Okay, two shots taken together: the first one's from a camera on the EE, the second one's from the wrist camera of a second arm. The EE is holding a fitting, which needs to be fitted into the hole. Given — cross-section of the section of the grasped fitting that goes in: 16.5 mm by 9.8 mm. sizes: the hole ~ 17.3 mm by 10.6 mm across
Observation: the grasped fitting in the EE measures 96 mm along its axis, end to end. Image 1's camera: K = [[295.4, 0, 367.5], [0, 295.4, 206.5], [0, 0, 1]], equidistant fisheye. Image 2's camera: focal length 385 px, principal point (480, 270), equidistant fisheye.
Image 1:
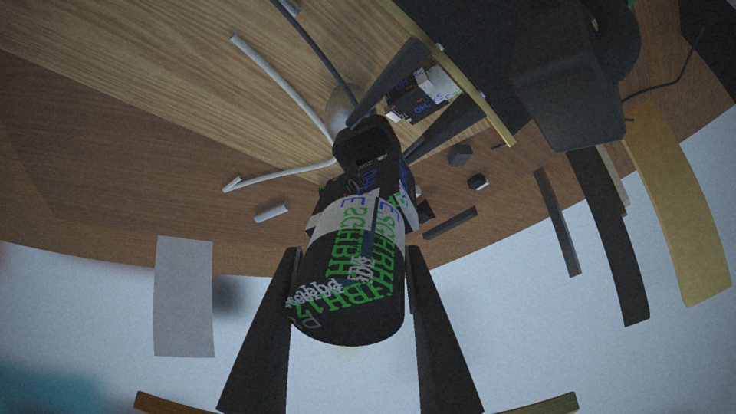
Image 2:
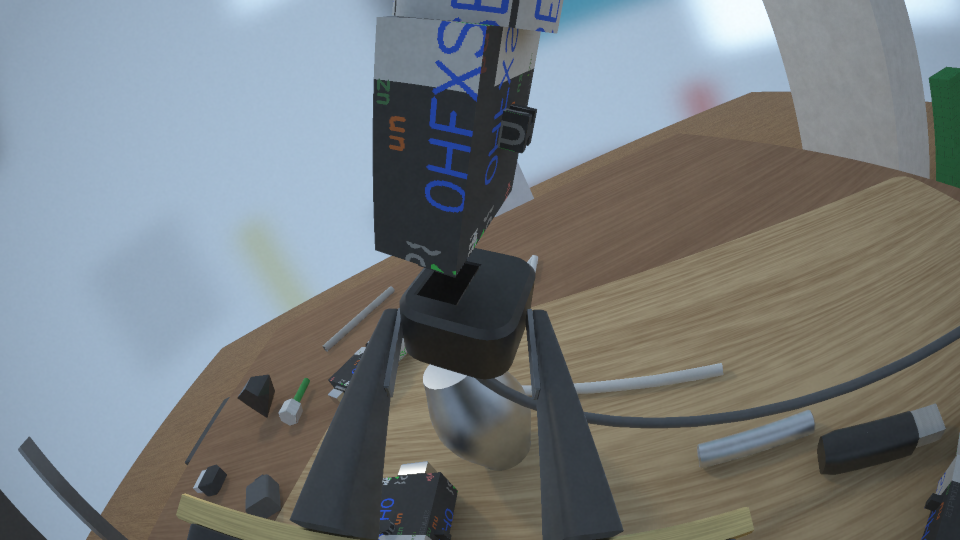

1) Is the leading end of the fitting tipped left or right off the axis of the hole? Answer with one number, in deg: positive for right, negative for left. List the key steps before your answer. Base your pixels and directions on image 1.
Leading end at (372, 169)
50 mm back along its center line: (361, 222)
If it were straight, that would be at (366, 232)
The difference has a component of 5.5 px left
At about 2.54 px/mm, that's 5.5 / 2.54 = 2.2 mm
Its tail end leans asin(2.2 / 50) = 3° that way, so its leading end points right
=> +3
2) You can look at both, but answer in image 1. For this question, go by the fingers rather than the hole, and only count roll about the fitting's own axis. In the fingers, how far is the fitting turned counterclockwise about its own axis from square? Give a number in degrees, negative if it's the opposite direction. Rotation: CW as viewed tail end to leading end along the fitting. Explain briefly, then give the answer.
Across its leading end, its midline runs from (359, 175) to (385, 164)
Square in the fingers, that would run from (357, 169) to (386, 170)
So it's rolled about 28° counterclockwise
=> +28
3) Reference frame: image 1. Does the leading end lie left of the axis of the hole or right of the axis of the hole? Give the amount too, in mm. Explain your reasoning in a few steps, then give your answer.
Leading end at (372, 169), hole at (372, 163)
Gap along the axis ≈ 7.7 mm
Pushed straight in, it lands at (372, 162)
Its miss has a component of 0.2 px left
Scale that way ≈ 1.79 px/mm
Offset = 0.2 / 1.79 = 0.1 mm
=> left, 0.1 mm
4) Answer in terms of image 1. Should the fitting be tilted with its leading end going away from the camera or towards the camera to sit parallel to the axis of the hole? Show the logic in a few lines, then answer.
Leading end at (372, 169)
50 mm back along its center line: (361, 222)
If it were straight, that would be at (366, 232)
The difference has a component of 8.9 px towards the camera
At about 1.9 px/mm, that's 8.9 / 1.9 = 4.7 mm
Its tail end leans asin(4.7 / 50) = 5° that way, so its leading end points away from the camera
=> towards
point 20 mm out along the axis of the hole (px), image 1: (371, 182)
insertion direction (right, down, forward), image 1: [0.06, -0.60, 0.80]
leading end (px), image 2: (449, 254)
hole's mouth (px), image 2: (449, 278)
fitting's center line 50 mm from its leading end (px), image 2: (473, 44)
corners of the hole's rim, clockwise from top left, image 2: (443, 256), (479, 264), (455, 303), (416, 293)
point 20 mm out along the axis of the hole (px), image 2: (448, 209)
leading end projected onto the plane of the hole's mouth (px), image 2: (449, 278)
